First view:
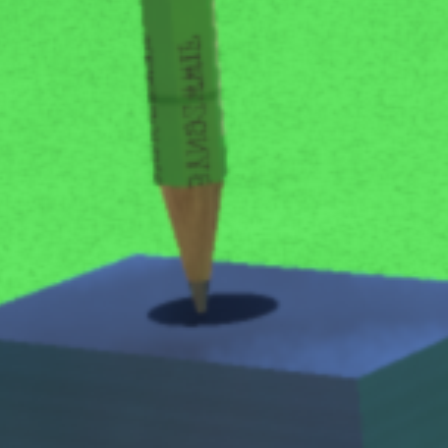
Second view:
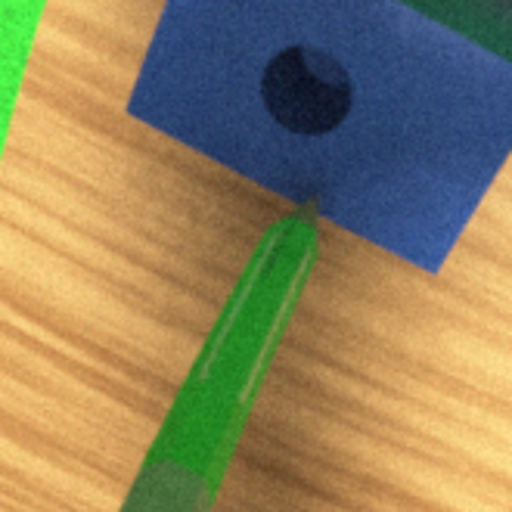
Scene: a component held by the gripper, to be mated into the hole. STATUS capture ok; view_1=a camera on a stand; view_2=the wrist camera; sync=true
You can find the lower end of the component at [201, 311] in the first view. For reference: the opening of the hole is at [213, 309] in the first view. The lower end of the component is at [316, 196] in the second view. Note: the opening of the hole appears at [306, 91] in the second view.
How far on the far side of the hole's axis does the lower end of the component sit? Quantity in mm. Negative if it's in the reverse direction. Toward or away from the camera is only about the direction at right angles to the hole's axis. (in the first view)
-18.8
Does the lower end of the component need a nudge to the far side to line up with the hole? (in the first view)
yes
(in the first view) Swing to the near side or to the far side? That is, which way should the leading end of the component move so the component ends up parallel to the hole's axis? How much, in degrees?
0 degrees
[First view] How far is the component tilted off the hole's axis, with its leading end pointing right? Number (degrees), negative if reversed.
0
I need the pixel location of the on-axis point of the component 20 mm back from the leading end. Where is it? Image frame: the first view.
[189, 154]
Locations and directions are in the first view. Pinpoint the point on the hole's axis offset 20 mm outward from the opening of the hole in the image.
[201, 158]
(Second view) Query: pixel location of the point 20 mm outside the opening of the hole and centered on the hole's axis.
[274, 134]
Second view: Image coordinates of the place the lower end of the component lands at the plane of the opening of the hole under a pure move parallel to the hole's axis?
[322, 185]
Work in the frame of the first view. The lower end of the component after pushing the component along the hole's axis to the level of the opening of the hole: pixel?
[204, 346]
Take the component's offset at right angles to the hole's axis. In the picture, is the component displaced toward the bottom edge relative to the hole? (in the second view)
Yes
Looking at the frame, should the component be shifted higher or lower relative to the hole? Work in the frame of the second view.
Higher
